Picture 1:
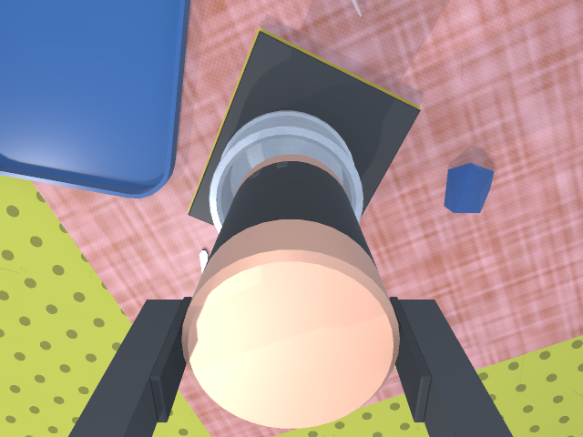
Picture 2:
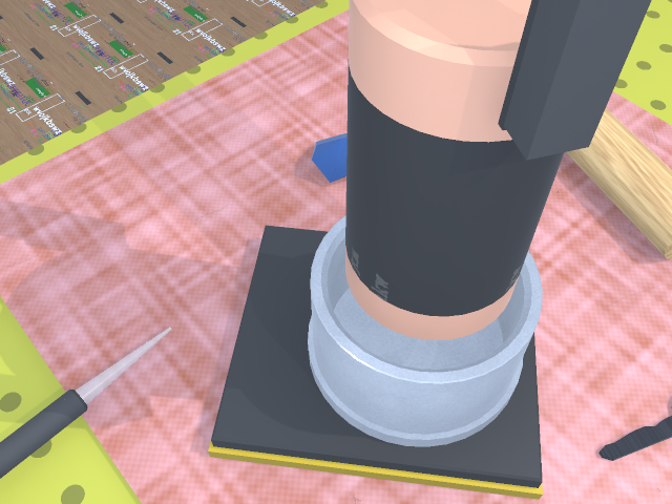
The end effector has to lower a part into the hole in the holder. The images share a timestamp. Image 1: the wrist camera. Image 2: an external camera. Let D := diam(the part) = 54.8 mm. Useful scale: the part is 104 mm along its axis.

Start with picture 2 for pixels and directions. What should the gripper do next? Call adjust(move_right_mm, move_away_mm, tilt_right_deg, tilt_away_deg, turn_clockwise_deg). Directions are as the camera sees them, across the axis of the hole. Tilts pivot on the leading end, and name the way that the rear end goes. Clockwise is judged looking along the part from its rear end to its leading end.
adjust(-0.5, -3.1, 0, 0, 0)
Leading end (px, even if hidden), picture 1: (291,208)
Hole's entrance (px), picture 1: (286,204)
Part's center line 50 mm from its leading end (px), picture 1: (290,254)
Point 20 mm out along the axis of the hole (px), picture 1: (285,220)
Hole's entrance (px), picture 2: (425,278)
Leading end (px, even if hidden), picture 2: (428,270)
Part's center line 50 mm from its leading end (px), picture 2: (448,161)
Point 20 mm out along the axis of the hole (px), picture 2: (432,239)
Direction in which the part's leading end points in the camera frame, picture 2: [0.00, 0.61, 0.79]
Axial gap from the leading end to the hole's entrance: 0.3 mm
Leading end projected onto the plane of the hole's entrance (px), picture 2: (428,270)
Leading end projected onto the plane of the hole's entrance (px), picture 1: (291,208)
